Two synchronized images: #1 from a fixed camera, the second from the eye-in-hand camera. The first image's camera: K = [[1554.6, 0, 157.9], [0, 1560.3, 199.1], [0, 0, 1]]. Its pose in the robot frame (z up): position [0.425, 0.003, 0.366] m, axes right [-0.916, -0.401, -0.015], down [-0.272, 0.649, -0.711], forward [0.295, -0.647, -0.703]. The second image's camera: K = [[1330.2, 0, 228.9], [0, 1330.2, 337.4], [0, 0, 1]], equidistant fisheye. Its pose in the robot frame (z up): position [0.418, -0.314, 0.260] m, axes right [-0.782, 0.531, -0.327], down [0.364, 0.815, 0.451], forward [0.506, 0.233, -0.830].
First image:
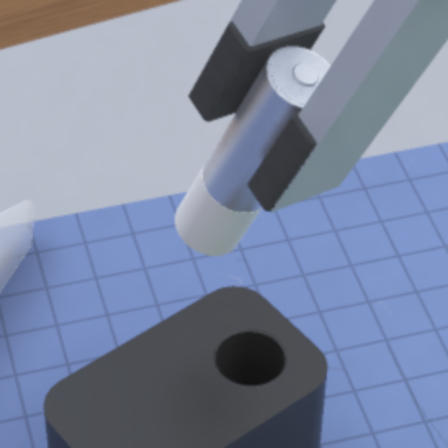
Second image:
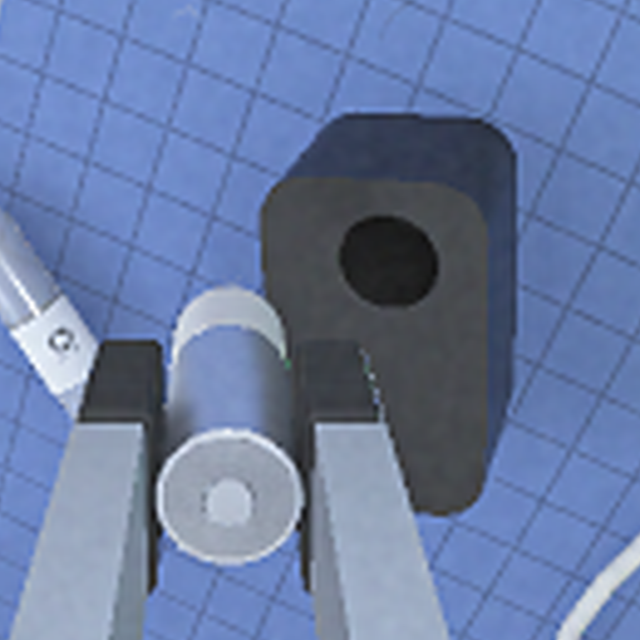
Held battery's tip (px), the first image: [207, 227]
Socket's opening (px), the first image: [250, 356]
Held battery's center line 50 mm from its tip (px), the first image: [279, 115]
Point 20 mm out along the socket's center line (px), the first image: [252, 307]
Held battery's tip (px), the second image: [229, 339]
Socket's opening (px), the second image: [387, 264]
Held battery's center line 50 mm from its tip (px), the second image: [229, 452]
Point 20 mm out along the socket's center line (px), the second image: [361, 310]
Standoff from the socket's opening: 34.5 mm
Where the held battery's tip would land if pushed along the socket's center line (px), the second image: [288, 257]
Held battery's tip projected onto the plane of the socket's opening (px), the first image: [206, 314]
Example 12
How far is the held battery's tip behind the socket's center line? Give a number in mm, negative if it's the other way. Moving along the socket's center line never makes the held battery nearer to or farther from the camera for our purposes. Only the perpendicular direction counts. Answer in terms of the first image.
14.9
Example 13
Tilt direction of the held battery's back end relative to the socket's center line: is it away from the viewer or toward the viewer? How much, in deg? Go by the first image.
Toward, 9 degrees
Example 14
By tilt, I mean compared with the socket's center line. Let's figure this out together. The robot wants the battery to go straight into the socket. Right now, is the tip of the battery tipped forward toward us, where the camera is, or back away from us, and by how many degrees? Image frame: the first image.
Back away from us, 9 degrees.
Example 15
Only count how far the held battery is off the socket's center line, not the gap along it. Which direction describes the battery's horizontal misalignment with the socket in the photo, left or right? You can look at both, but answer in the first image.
Left
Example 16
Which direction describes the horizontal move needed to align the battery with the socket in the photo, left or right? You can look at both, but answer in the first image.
Right
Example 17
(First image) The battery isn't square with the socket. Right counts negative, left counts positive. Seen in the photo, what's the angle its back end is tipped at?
-20°
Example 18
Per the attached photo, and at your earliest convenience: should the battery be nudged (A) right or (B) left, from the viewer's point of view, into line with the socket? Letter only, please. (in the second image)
A
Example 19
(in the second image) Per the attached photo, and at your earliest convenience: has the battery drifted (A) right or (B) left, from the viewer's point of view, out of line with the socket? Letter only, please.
B
